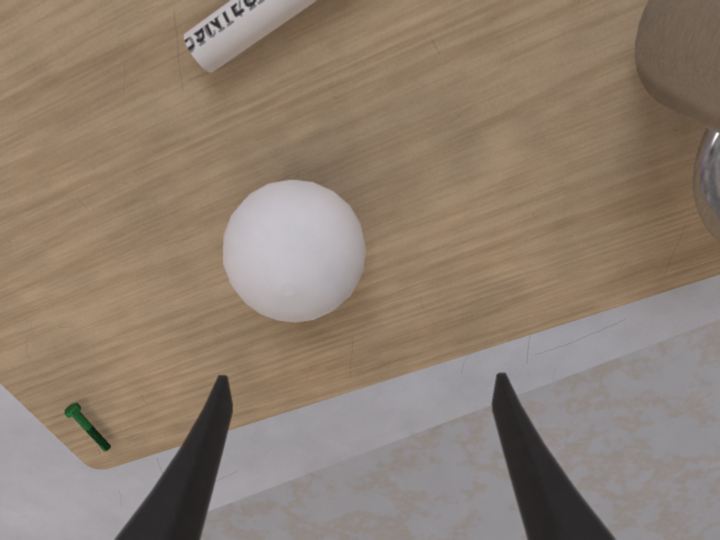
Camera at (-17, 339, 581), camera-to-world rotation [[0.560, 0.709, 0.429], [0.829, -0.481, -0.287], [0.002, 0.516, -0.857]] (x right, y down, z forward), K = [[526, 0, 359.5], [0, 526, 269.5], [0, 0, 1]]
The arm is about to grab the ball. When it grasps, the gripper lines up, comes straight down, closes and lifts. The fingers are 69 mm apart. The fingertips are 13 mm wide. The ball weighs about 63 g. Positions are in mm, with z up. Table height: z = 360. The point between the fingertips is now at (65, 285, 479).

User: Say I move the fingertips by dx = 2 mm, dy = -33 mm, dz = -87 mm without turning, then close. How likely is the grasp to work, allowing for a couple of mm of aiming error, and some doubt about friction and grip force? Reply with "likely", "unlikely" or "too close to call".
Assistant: likely

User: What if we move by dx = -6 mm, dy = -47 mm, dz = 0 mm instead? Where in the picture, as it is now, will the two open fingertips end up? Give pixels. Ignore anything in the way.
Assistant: (90, 446) and (334, 444)

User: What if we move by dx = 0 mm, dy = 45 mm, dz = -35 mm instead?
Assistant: (370, 243) and (605, 241)
